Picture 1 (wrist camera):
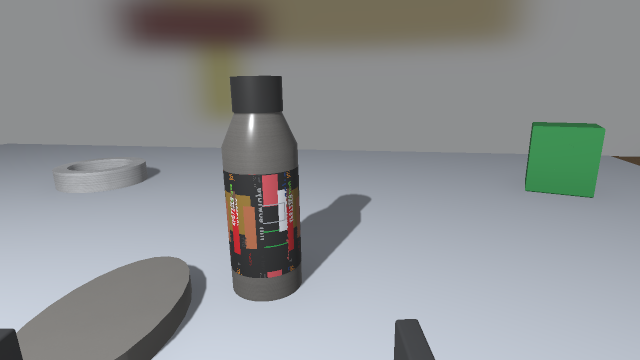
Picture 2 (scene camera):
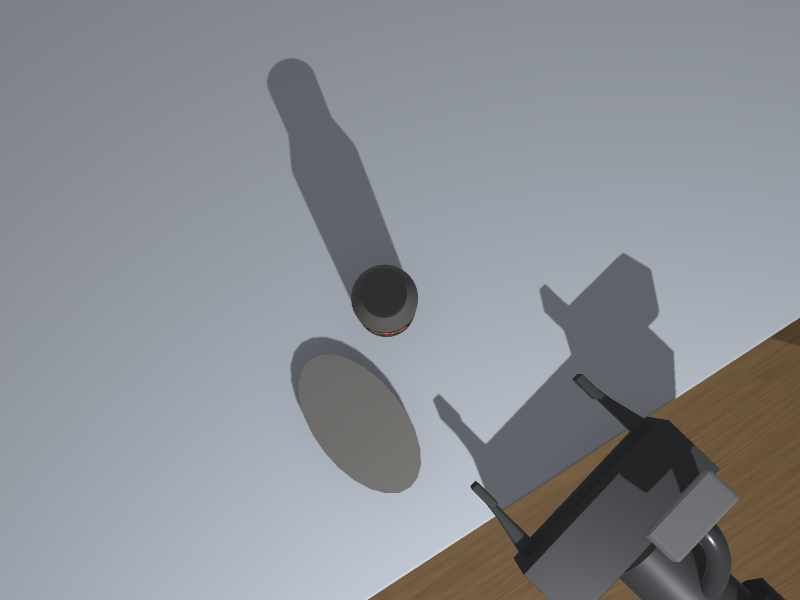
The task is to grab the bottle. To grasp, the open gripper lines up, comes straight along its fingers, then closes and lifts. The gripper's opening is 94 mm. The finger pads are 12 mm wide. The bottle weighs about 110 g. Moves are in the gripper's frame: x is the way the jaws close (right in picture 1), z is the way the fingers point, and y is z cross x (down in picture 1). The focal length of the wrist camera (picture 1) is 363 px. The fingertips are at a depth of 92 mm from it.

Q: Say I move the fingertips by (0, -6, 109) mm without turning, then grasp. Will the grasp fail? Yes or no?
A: Yes

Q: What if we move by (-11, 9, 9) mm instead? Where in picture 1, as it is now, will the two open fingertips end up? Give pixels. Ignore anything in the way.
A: (14, 358) and (347, 350)

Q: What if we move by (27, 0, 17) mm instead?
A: (157, 310) and (471, 303)
